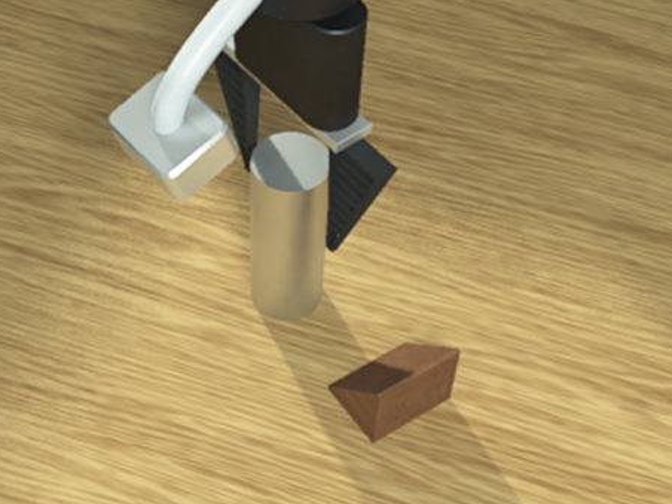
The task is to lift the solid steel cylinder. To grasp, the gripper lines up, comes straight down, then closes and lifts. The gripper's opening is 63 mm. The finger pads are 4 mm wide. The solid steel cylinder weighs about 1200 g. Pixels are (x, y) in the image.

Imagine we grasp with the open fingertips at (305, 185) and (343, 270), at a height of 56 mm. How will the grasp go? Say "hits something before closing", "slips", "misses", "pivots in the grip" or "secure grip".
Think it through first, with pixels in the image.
Way in: clear.
The fingers overlap it by 54 mm from their tips.
They meet a corner or a slope.
That's too steep for friction to hold.
Answer: slips
